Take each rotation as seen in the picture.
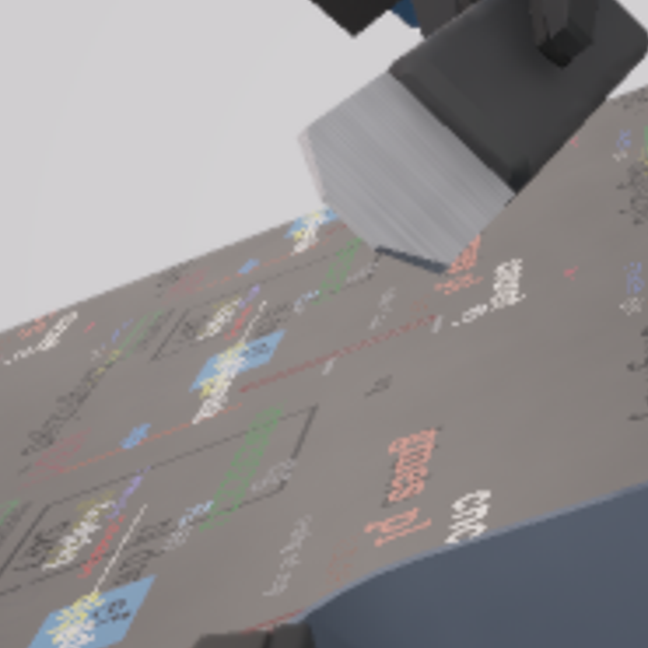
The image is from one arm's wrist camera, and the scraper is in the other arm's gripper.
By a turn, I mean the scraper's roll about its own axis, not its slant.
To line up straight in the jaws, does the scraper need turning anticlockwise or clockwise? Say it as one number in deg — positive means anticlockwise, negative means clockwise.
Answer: -8

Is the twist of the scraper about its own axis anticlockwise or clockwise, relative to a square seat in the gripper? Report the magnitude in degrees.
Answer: 8 deg anticlockwise
